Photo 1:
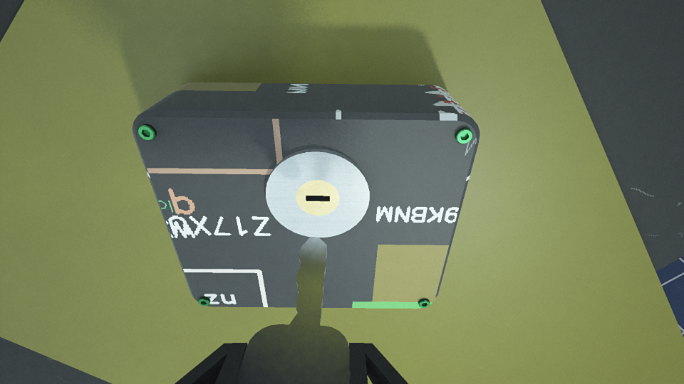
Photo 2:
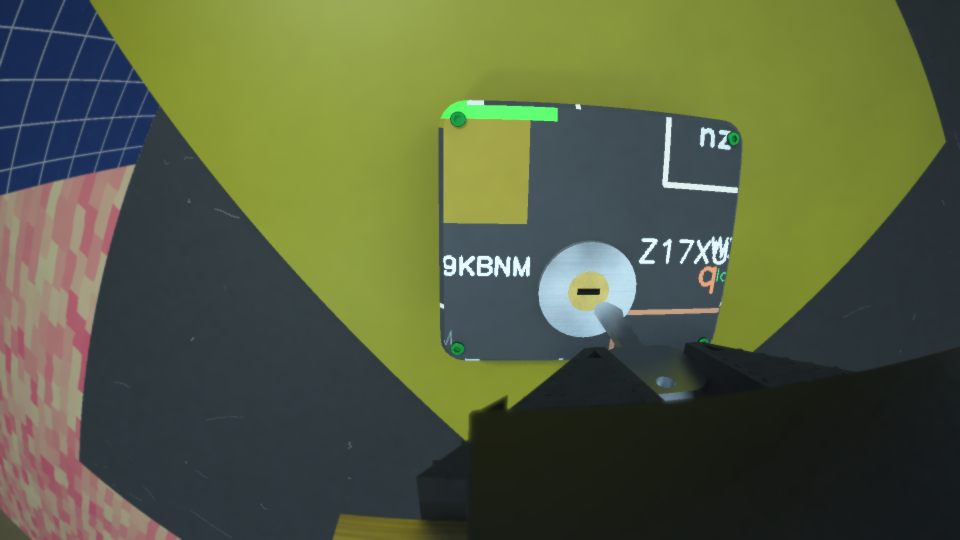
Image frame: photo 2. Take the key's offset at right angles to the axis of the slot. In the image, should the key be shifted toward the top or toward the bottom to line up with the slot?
Toward the bottom
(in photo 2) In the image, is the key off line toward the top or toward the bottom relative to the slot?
Toward the top
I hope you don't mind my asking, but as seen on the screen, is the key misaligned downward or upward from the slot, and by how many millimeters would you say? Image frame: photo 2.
Upward, 2.2 mm
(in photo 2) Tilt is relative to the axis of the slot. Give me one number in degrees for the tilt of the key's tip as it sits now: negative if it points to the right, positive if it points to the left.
+2°
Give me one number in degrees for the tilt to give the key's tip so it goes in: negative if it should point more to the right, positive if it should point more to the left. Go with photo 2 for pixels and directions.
-2°
